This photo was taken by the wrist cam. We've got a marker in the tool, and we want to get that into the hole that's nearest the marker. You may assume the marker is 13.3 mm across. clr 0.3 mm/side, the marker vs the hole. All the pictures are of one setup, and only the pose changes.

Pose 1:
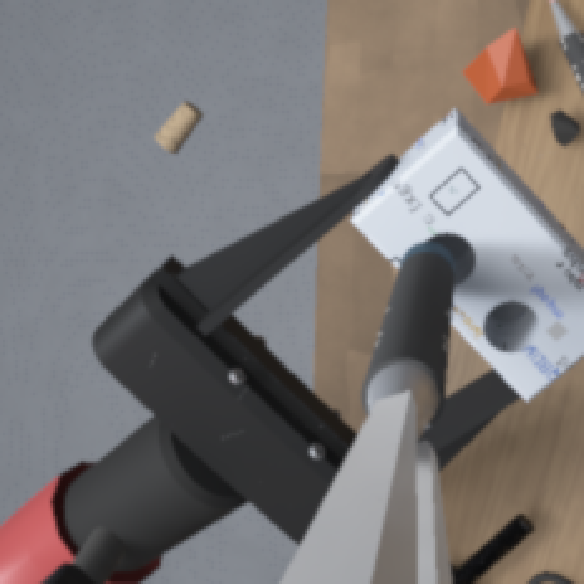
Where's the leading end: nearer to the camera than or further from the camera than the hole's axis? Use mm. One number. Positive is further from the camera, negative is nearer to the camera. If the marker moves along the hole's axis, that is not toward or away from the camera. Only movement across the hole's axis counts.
1.5
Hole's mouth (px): x=447, y=259
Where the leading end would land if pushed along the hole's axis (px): x=428, y=265
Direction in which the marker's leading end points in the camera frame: [0.09, -0.26, 0.96]

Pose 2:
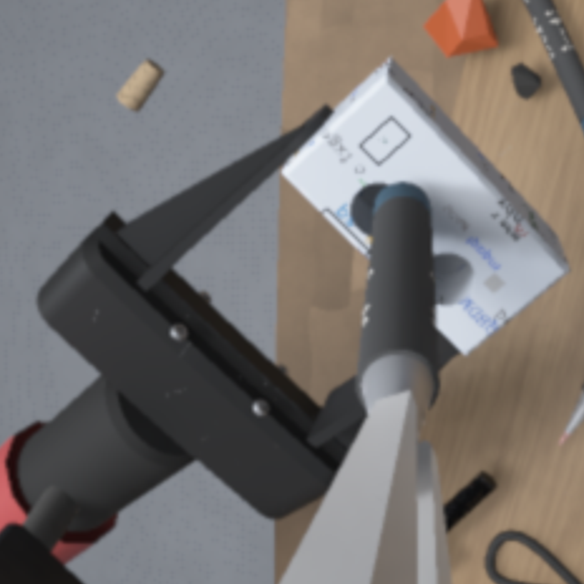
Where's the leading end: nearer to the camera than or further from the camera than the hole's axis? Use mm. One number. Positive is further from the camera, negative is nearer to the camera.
-1.8
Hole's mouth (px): x=379, y=210
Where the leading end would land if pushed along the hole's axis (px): x=402, y=206
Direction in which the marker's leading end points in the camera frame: [0.02, -0.41, 0.91]

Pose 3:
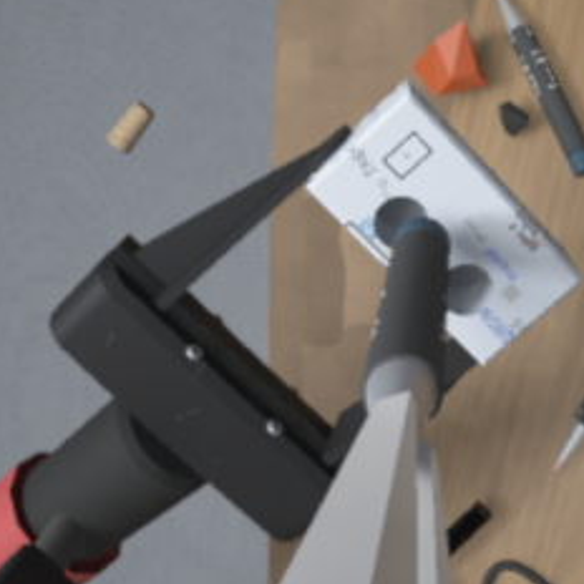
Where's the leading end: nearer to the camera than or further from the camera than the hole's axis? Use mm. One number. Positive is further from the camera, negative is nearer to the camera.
3.0
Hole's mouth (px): x=401, y=223
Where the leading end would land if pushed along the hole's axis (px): x=421, y=233
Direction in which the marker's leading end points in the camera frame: [0.08, -0.33, 0.94]

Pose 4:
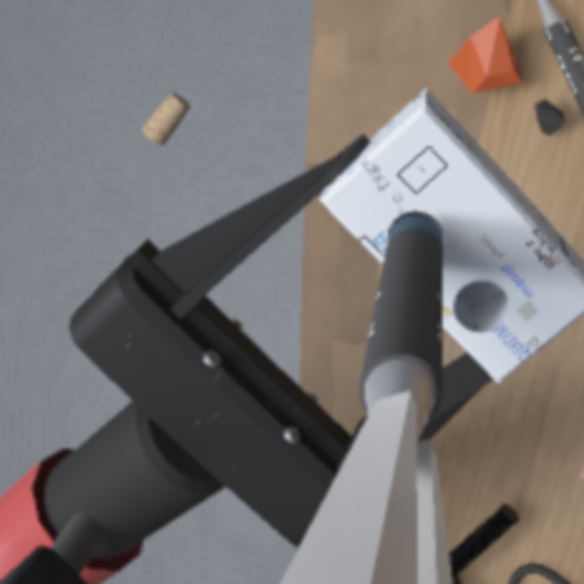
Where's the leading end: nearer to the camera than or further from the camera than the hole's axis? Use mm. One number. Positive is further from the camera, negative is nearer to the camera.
0.0
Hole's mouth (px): x=415, y=238
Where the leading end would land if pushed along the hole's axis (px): x=415, y=238
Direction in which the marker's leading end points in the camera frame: [0.06, -0.33, 0.94]

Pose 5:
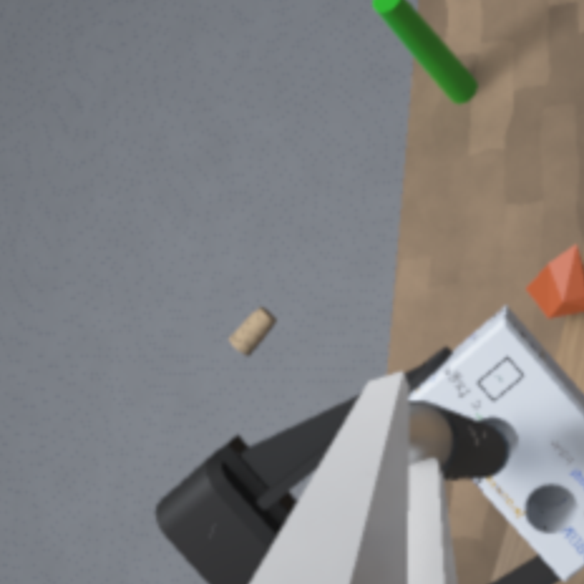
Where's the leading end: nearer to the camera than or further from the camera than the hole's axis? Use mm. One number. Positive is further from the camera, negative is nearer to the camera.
-1.3
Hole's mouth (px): x=492, y=443
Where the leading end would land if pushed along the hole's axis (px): x=485, y=437
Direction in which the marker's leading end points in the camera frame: [0.23, 0.20, 0.95]
